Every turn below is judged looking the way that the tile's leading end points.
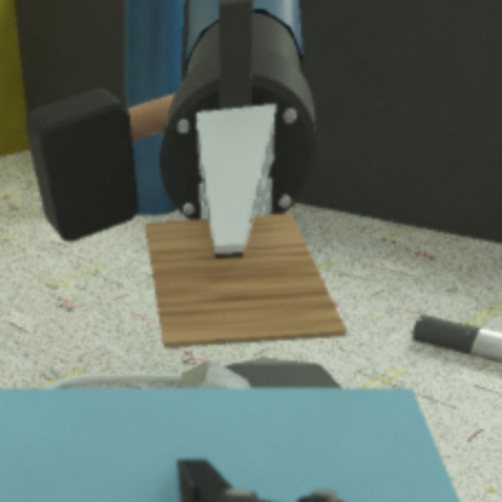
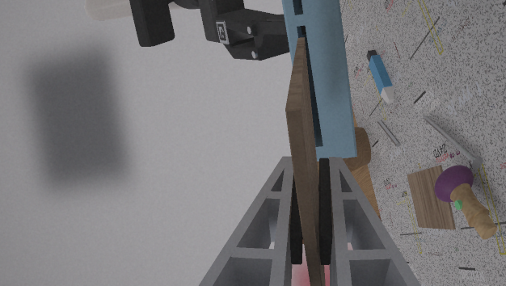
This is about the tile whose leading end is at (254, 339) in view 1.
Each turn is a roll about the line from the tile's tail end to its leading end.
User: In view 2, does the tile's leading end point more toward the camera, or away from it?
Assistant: away
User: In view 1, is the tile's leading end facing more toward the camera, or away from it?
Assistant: toward
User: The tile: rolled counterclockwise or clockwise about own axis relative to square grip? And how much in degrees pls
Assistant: 6° counterclockwise
